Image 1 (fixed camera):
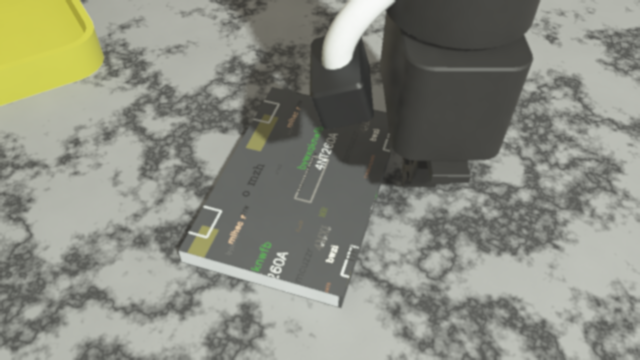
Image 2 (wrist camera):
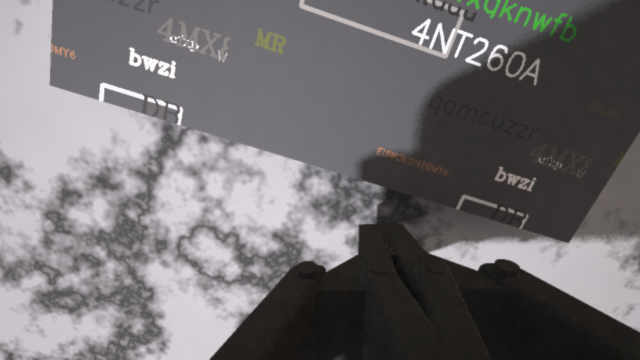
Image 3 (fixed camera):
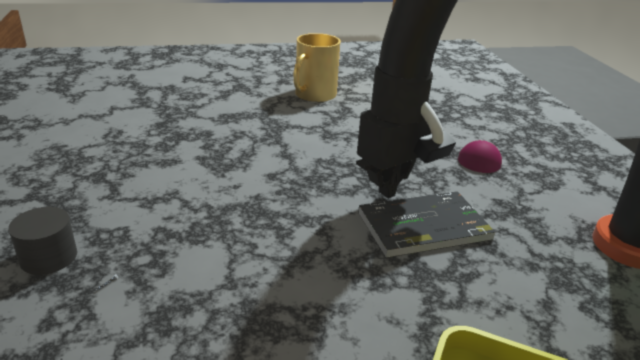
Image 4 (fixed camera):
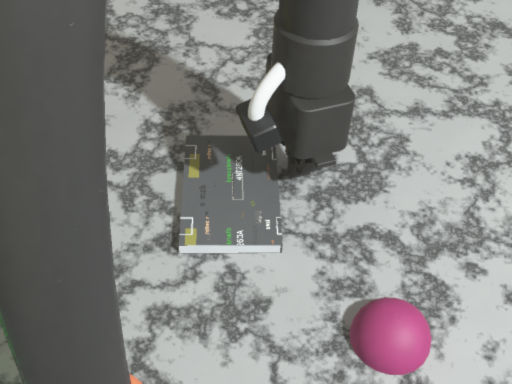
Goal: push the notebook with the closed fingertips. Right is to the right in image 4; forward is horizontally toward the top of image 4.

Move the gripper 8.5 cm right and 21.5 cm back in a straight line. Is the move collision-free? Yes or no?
No
